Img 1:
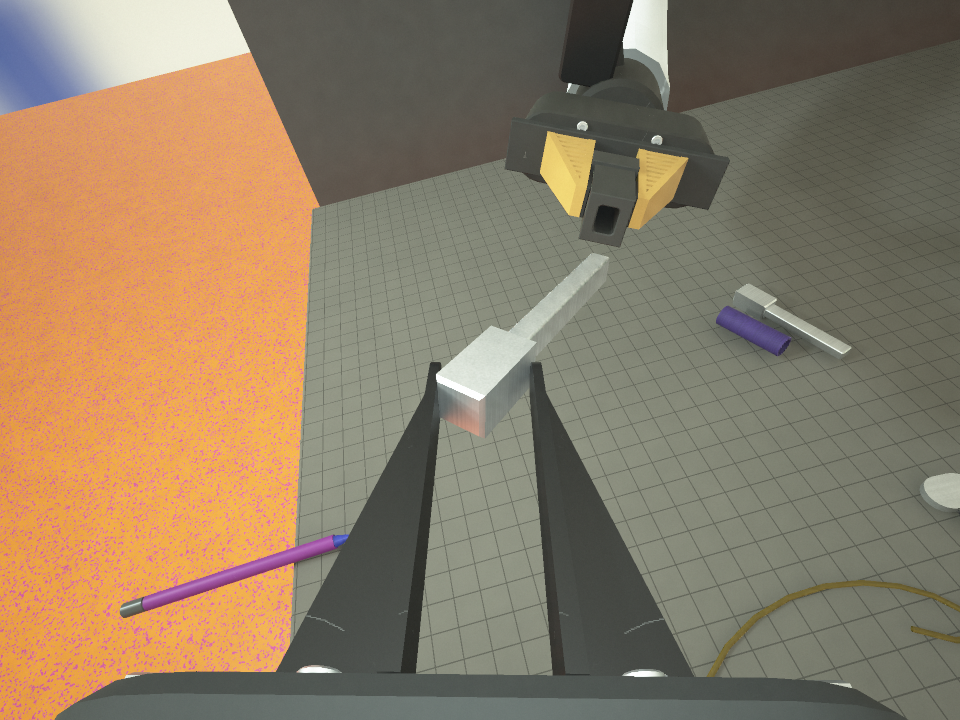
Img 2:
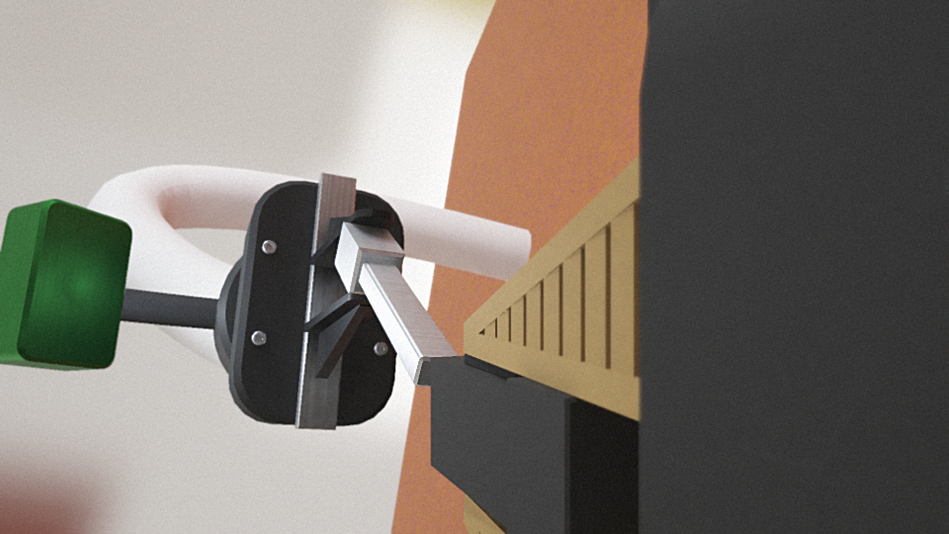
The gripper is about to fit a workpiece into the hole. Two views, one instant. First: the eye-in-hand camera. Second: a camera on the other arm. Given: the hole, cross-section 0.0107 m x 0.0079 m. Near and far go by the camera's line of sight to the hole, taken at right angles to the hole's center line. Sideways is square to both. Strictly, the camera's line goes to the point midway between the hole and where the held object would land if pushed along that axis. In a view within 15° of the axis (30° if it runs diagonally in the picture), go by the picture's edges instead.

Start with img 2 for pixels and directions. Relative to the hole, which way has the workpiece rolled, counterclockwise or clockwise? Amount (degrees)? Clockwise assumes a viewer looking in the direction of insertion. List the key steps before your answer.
Across its tip, its midline runs from (419, 372) to (457, 375)
Matched to the hole, that would run from (419, 375) to (457, 373)
So it's rolled about 7° counterclockwise
Final answer: 7° counterclockwise
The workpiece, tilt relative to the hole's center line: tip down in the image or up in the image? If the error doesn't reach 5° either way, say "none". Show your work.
Tip at (438, 374)
50 mm back along its center line: (382, 282)
If it were straight, that would be at (376, 347)
The difference has a component of 60.9 px up in the image
At about 3.8 px/mm, that's 60.9 / 3.8 = 16.0 mm
Its rear end leans asin(16.0 / 50) = 19° that way, so its tip points down in the image
Final answer: down
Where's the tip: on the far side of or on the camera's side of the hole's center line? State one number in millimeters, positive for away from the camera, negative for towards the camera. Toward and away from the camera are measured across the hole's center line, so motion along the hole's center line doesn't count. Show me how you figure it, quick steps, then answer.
Img 2: tip at (438, 374), hole at (487, 405)
Img 1: tip at (599, 267), hole at (605, 220)
Let g be the gap along the axis, d the offset away from img 2's camera, and s the offset downward in img 2
s ≈ -1.6 mm
In img 2 it looks 11.4 mm out along the axis: 0.43 g - 0.9 d - 0.02 s = 11.4
In img 1 it looks 14.8 mm out along the axis: 0.4 g + 0.89 d - 0.23 s = 14.8
Solving: g = 31.1 mm, d = 2.2 mm
Final answer: 2.2
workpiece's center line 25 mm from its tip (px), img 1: (566, 300)
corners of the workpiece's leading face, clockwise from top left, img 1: (593, 253), (608, 257), (604, 279), (589, 275)
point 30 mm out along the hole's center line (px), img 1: (602, 258)
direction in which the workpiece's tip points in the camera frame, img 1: [0.55, -0.52, 0.65]
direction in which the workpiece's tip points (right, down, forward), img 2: [0.34, 0.35, -0.87]
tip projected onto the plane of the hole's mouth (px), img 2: (503, 401)
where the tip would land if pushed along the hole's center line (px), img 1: (602, 227)
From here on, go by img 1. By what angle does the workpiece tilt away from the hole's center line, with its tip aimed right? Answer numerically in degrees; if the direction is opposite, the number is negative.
20
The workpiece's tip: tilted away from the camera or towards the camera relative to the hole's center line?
away
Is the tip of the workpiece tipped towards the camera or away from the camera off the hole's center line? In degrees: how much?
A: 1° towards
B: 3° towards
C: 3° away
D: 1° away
C
